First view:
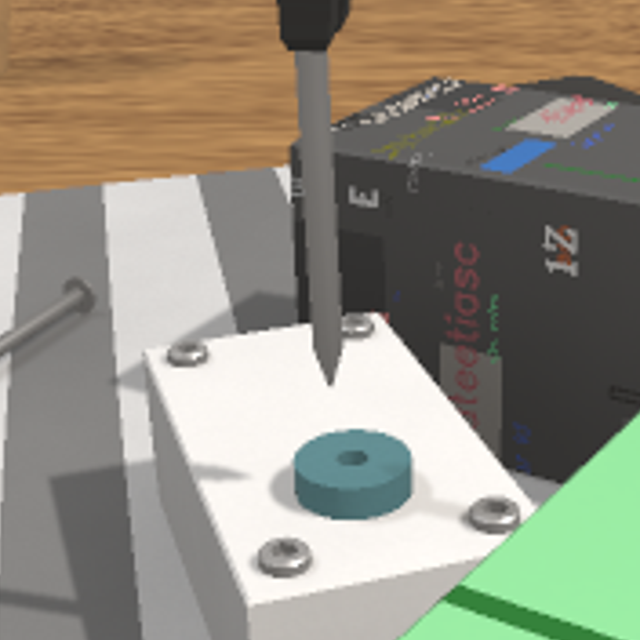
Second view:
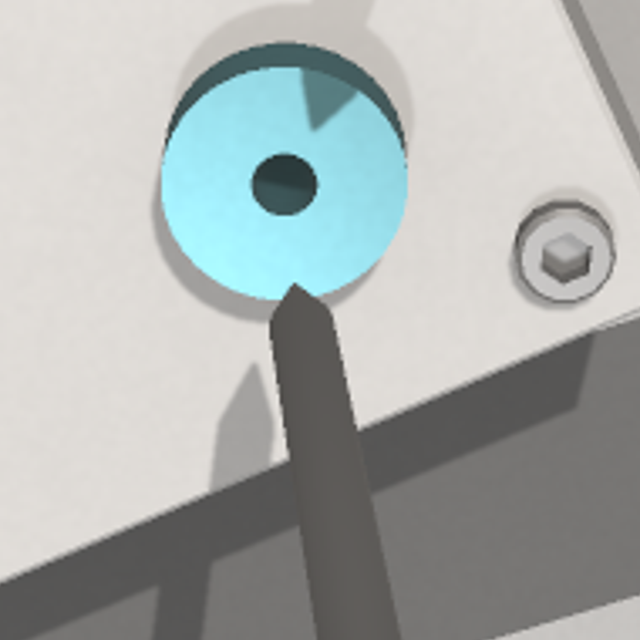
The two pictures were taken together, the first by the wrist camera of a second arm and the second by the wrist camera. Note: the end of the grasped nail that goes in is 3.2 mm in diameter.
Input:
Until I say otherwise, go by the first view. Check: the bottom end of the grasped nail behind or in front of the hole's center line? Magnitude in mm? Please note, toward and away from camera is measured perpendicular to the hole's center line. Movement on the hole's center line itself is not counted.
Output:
in front, 0.3 mm
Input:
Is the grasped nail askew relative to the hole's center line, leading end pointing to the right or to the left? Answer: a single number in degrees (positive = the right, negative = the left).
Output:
1
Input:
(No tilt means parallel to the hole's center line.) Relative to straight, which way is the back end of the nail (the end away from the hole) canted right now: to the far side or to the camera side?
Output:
Camera side
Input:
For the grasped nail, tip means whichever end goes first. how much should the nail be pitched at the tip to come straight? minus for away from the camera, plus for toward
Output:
+4°
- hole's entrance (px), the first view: (352, 458)
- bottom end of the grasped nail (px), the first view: (330, 386)
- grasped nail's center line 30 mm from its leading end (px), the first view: (315, 125)
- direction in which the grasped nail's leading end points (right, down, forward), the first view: [0.01, 0.86, 0.51]
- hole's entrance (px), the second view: (284, 184)
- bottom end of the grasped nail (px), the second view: (294, 287)
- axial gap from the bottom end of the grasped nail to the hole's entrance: 9.2 mm
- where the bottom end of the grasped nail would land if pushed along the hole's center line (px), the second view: (295, 219)
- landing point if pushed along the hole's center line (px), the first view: (334, 460)
